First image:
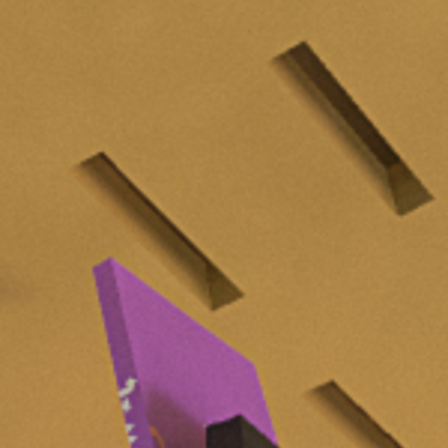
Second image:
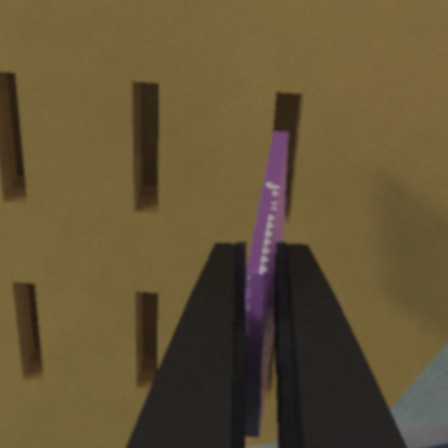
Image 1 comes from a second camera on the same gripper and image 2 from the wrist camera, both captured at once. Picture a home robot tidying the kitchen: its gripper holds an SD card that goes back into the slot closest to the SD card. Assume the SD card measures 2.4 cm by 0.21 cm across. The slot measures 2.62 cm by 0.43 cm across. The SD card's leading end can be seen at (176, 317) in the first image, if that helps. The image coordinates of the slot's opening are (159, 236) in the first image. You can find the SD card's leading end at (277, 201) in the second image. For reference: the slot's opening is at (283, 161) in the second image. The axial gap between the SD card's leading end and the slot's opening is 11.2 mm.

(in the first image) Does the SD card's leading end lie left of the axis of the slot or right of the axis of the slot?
Right

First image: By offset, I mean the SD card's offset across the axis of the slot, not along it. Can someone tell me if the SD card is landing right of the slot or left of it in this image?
It's landing right of it.

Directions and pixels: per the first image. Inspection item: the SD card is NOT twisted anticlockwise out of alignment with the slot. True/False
False

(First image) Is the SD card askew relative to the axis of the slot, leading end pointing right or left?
Left

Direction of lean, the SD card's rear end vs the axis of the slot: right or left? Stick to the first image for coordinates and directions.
Right

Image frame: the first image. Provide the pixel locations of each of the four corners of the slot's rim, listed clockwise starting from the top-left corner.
(65, 170), (102, 150), (246, 295), (211, 312)

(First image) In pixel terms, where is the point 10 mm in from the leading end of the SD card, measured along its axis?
(197, 398)

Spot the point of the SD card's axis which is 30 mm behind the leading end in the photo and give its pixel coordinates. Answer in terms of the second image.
(255, 346)

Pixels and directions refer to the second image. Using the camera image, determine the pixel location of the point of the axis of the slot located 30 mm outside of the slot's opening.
(281, 298)

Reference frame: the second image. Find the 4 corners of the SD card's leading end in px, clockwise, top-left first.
(273, 130), (288, 131), (281, 267), (268, 266)

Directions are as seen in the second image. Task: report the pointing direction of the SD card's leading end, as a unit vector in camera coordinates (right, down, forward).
[0.12, -0.36, 0.93]

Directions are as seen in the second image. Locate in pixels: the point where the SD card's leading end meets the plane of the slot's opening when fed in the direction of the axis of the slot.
(279, 158)

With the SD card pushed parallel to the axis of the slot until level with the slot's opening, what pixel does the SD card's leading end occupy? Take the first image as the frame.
(168, 236)

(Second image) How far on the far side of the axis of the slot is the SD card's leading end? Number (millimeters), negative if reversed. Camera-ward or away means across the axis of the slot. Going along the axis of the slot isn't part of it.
-0.6

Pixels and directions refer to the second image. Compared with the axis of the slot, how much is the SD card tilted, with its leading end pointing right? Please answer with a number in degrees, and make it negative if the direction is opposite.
+4

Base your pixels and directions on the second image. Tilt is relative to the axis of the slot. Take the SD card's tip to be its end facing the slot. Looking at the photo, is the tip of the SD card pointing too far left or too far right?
It's pointing too far right.
